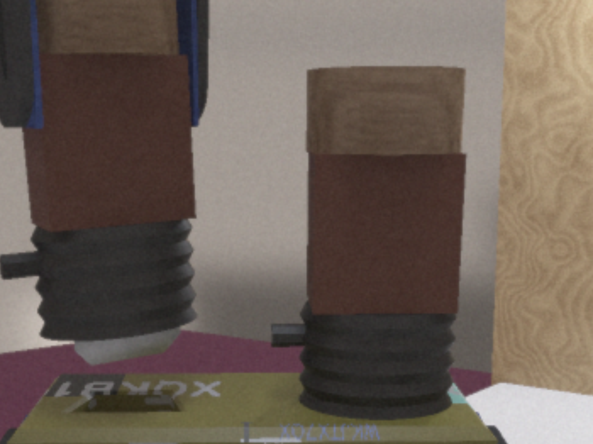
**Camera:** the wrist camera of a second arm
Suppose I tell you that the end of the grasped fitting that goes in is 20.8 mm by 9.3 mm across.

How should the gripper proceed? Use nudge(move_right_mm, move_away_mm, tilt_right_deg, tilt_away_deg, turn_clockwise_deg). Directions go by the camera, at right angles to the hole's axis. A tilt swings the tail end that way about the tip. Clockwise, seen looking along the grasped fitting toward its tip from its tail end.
nudge(0.7, 2.6, 2, -1, 27)
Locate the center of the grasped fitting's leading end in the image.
(123, 354)
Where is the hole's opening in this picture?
(128, 400)
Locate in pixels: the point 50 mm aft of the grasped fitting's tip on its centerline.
(103, 92)
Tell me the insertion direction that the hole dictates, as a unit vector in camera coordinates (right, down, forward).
[0.00, 0.98, 0.21]
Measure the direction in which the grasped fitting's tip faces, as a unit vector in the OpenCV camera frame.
[0.04, 0.98, 0.19]
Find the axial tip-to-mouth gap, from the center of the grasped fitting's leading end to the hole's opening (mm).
10.6 mm
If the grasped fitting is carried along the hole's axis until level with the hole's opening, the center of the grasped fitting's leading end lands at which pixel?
(125, 405)
